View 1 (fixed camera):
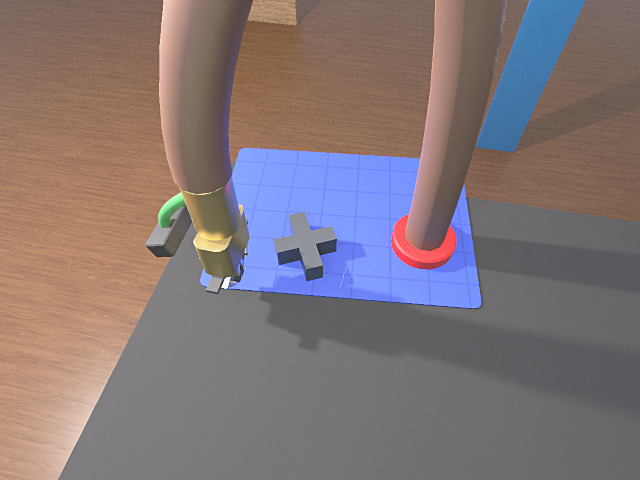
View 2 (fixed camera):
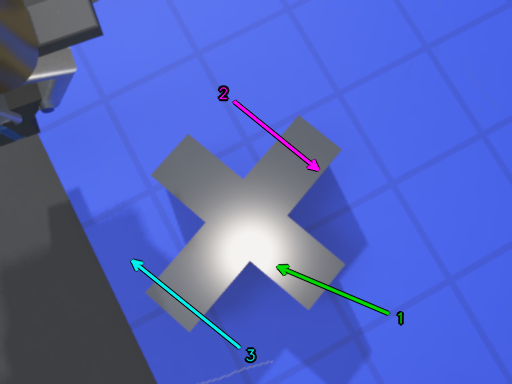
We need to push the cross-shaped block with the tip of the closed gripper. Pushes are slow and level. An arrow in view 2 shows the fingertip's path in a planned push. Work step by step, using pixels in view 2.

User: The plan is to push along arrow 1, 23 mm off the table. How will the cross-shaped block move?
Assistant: Center of mass: (246, 222)
Path: (387, 313) to (278, 267)
Looking along the push, its line passes 13 mm left of the center of mass.
Pushing on the left turns it clockwise.
Answer: It slides, and turns clockwise by about 20° (seen from above).
